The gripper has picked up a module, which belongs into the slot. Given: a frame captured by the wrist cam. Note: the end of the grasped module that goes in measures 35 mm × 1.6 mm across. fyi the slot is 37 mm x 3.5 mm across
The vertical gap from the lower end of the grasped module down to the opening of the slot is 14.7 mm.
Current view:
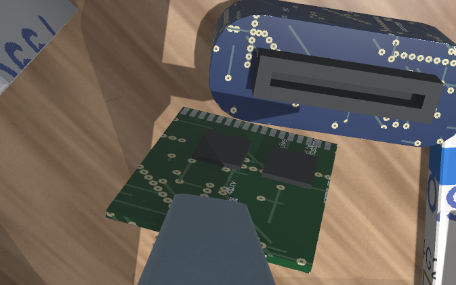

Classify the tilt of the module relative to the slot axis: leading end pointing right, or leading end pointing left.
right
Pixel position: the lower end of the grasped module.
(258, 127)
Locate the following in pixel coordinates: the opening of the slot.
(347, 90)
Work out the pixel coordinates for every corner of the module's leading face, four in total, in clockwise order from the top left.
(183, 106), (337, 143), (336, 150), (182, 112)
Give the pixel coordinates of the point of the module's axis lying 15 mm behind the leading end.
(244, 158)
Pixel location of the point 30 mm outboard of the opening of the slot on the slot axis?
(372, 140)
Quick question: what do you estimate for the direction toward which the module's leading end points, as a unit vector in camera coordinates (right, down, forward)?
[0.26, -0.44, 0.86]
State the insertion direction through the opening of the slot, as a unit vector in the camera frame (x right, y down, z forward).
[0.02, -0.41, 0.91]
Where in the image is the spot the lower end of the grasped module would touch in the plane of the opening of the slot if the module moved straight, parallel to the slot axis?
(255, 104)
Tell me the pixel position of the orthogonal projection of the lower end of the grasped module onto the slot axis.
(358, 112)
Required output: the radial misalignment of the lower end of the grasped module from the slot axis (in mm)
22.0
